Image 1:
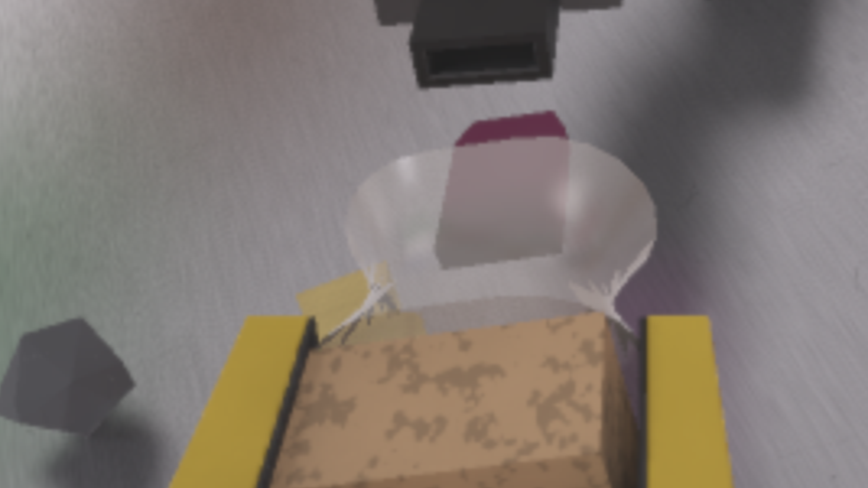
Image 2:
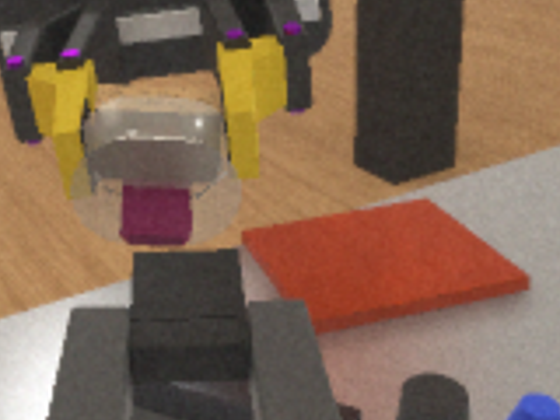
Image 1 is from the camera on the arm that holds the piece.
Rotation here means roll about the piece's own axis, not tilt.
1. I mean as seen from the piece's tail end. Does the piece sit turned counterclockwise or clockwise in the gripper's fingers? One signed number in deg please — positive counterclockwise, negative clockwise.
10
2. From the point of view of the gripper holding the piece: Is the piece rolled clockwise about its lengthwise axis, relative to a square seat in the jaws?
no
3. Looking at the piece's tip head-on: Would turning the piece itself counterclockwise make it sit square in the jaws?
yes
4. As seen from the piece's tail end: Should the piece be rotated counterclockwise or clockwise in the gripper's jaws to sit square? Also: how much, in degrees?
10° clockwise
